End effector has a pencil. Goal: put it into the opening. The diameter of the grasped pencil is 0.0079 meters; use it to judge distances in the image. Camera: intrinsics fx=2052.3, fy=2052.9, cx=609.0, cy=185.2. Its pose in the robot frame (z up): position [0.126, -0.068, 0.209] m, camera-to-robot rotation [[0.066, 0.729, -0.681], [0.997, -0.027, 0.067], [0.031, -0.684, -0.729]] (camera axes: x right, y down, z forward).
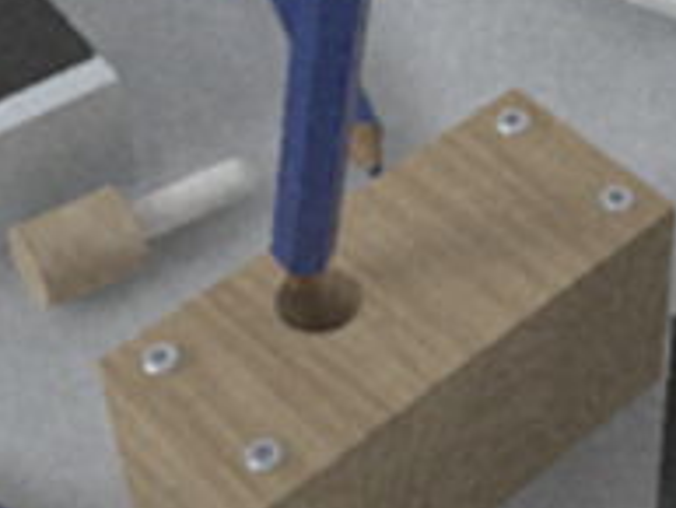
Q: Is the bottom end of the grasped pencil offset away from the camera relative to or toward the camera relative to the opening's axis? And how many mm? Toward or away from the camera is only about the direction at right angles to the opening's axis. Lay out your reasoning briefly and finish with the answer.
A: Lower end at (297, 294), opening at (318, 300)
Gap along the axis ≈ 0.2 mm
Pushed straight in, it lands at (298, 295)
Its miss has a component of 7.1 px away from the camera
Scale that way ≈ 6.19 px/mm
Offset = 7.1 / 6.19 = 1.1 mm
So: Away, 1.1 mm

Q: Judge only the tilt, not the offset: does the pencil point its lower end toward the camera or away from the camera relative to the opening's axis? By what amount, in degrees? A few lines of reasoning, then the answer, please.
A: If it were straight, the pencil would be seen about 41° from end-on
It's seen about 33° from end-on
Its rear end leans 41 - 33 = 8° toward the camera, so its lower end points away from the camera
So: Away, 8°

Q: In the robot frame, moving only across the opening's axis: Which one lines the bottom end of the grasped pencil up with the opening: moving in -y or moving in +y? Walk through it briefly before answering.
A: Move right ≈ 2.4 mm, along [-0.12, 0.99, 0.00]
Move away from the camera ≈ -1.2 mm, along [-0.99, -0.12, 0.00]
y: 2.4 × 0.99 + -1.2 × -0.12 = 2.5 mm
So: +y

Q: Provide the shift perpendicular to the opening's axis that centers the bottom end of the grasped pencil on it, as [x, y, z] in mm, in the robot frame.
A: [0.8, 2.5, 0.0]

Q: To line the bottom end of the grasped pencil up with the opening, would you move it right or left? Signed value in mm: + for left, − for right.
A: -2.4

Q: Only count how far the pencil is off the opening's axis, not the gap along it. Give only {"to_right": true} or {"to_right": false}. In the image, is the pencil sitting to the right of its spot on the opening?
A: {"to_right": false}

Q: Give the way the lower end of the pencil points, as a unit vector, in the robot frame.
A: [-0.13, -0.15, -0.98]

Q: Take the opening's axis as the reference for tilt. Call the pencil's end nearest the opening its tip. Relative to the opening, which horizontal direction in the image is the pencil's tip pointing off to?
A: Left

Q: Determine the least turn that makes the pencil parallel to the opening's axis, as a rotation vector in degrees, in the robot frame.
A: [8, -7, 0]
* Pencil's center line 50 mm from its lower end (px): (328, 34)
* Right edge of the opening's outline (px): (362, 294)
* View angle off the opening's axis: 40°
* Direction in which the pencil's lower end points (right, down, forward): [-0.18, 0.58, 0.79]
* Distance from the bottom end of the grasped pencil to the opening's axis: 2.7 mm
